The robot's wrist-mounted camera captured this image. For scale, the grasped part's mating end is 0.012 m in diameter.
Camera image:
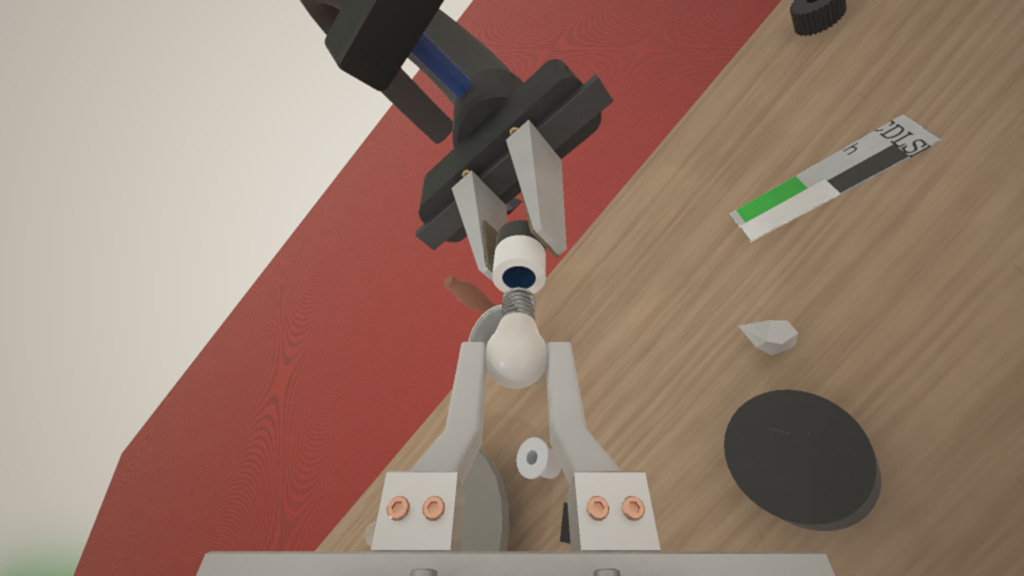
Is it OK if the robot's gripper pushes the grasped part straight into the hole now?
Yes. It's lined up and straight, so guide it straight in.
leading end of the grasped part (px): [519, 298]
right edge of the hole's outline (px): [536, 279]
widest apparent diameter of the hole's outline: 34 px
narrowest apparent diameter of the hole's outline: 24 px
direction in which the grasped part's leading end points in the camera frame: [0.04, -0.73, 0.69]
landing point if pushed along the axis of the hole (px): [519, 278]
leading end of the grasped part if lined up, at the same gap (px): [518, 298]
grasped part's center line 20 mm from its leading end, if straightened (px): [516, 343]
